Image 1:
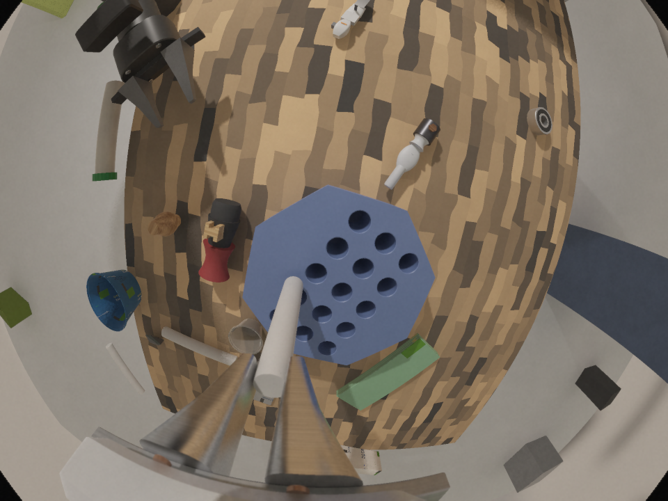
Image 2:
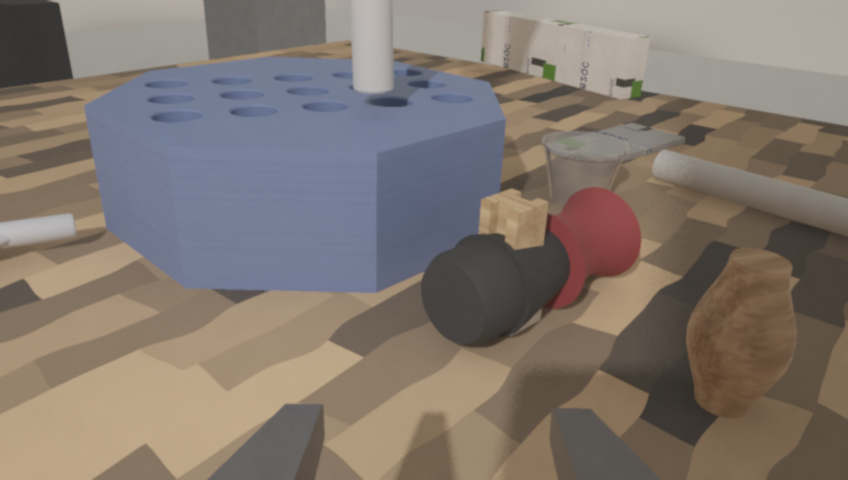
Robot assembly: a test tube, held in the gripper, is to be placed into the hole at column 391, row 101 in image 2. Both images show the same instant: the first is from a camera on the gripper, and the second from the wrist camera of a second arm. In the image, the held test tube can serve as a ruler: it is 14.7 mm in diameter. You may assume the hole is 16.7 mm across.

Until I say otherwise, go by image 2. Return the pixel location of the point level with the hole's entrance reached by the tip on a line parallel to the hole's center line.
(373, 109)
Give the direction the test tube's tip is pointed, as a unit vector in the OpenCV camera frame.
[-0.01, 0.91, 0.41]
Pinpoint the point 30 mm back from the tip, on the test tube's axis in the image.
(371, 3)
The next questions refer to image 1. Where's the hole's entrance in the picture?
(296, 296)
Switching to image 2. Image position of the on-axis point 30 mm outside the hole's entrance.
(392, 20)
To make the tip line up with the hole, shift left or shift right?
right
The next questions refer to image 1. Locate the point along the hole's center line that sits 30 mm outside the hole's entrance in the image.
(291, 315)
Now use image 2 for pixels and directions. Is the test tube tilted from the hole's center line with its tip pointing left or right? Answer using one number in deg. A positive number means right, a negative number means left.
1.6
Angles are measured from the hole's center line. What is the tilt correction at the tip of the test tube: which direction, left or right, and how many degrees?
Left, 1.6°
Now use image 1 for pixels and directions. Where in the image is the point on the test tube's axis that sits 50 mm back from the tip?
(285, 318)
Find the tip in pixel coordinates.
(293, 284)
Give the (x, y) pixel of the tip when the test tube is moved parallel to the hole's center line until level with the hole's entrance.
(294, 281)
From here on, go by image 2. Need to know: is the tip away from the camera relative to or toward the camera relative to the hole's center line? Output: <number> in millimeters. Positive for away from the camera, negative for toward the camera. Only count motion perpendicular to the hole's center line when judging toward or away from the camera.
-12.2
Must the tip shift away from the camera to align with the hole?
yes
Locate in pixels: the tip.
(373, 90)
